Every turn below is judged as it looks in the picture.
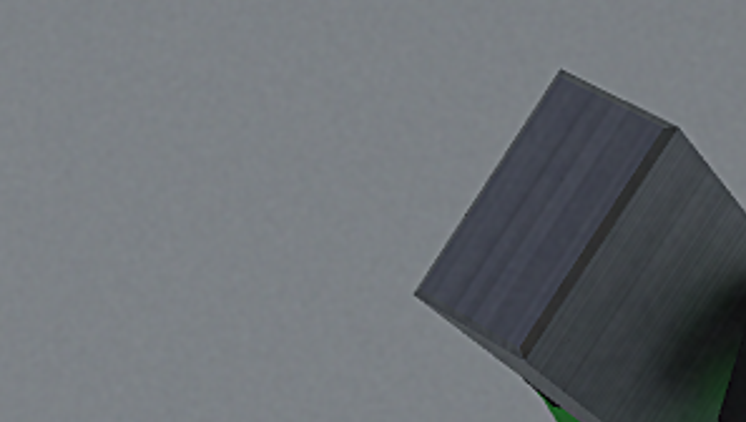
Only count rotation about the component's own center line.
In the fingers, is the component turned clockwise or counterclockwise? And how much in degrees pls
17 degrees clockwise
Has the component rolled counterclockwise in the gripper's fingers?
No
